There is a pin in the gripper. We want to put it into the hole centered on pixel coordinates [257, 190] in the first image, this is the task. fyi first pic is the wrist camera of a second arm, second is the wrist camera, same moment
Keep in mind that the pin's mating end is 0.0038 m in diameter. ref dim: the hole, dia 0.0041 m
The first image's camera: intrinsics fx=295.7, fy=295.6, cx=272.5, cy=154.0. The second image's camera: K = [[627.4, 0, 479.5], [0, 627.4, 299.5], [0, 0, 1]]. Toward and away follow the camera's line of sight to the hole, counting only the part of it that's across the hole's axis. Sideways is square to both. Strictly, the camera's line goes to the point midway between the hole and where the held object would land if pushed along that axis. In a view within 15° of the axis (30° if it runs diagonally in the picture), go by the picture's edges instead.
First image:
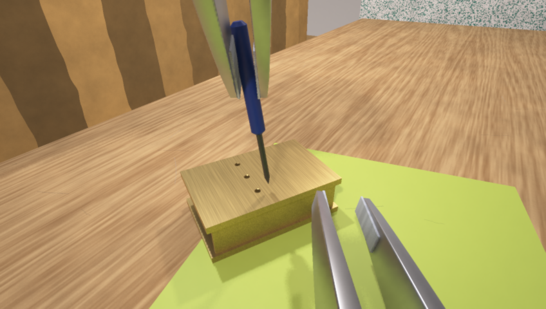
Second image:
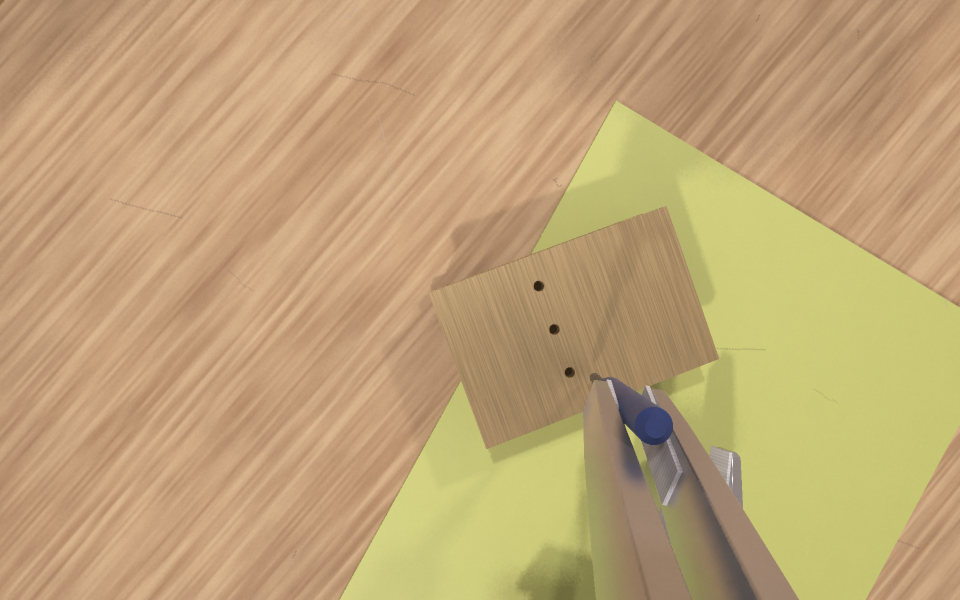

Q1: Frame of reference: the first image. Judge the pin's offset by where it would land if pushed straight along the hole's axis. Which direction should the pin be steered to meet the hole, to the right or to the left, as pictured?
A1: It should be steered to the left.
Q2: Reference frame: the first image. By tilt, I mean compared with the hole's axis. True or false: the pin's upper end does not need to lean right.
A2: false
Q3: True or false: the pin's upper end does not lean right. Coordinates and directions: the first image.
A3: true
